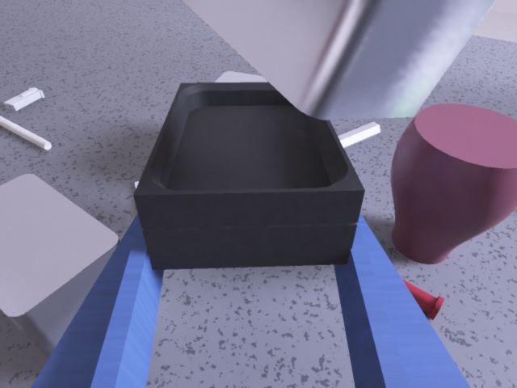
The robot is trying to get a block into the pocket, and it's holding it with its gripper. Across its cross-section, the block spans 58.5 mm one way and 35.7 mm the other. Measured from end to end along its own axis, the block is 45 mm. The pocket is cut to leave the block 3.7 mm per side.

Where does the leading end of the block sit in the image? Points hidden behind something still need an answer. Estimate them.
(286, 47)
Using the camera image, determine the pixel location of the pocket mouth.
(247, 121)
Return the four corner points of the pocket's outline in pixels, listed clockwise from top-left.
(188, 85), (303, 84), (346, 182), (151, 186)
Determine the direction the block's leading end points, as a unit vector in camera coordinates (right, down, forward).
[-0.33, 0.72, 0.61]
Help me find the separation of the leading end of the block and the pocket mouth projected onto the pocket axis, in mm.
23.4
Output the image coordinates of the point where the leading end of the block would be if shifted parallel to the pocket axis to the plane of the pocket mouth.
(281, 138)
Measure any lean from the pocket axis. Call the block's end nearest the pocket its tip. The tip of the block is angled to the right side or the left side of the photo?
It is angled to the left side.
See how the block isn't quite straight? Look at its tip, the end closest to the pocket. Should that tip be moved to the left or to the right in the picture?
Right
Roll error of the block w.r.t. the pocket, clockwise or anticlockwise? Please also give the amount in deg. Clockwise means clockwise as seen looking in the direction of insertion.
33° anticlockwise
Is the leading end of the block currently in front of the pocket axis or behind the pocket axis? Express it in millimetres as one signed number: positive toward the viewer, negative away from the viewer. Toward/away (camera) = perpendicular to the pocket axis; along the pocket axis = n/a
10.5
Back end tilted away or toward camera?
toward
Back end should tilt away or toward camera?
away
